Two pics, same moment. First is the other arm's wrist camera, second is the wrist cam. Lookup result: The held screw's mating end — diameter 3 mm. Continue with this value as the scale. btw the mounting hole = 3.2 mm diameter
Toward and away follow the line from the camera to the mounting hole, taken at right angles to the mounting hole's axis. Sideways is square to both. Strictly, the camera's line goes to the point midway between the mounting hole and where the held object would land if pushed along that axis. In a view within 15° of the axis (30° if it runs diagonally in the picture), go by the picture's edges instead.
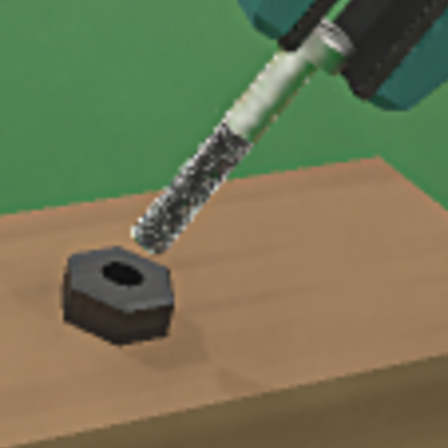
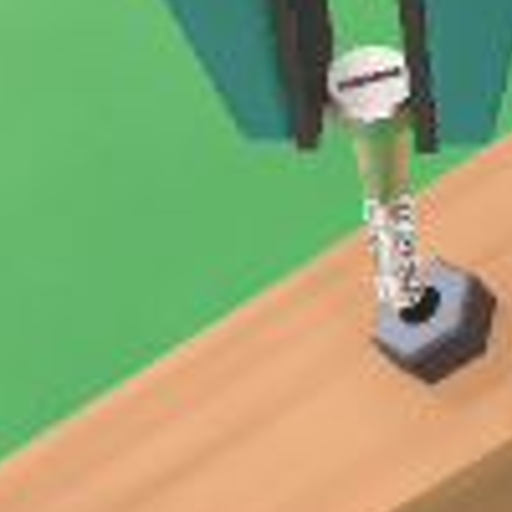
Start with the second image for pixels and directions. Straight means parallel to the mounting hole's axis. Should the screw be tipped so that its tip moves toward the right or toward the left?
Its tip should move toward the right.

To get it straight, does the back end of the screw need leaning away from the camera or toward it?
Away from the camera

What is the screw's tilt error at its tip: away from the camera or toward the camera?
The tip is off by 17° away from the camera.

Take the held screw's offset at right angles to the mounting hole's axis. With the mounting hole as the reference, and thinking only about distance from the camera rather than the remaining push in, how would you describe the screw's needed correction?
Further from the camera

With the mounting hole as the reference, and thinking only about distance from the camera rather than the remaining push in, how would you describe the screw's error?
Closer to the camera than the target

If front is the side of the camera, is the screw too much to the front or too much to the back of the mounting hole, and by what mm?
Too much to the front, 1.5 mm.
